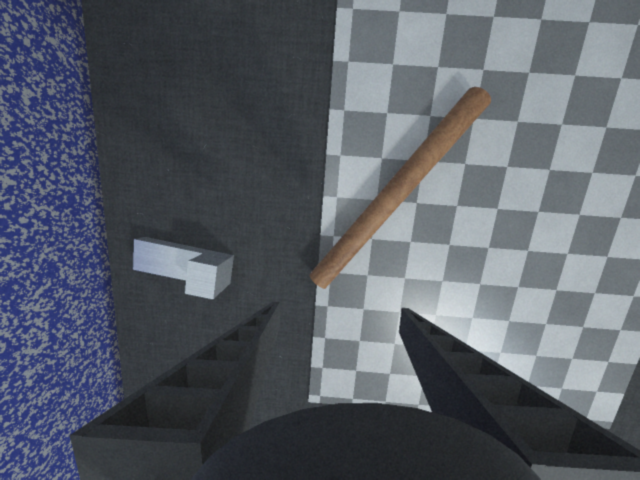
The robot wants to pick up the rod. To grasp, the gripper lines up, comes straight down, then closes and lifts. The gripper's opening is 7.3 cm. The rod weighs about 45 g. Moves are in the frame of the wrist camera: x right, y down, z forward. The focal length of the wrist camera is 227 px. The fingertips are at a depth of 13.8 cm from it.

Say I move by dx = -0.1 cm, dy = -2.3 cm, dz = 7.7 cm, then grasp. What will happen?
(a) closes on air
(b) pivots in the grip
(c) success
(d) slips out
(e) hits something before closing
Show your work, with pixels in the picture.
Open fingertips: [293, 263] and [370, 267]
Their height above the table: 1.7 cm
Way in: clear.
The fingers overlap it by 0.4 cm from their tips.
They meet a corner or a slope.
That's too steep for friction to hold.
Answer: d
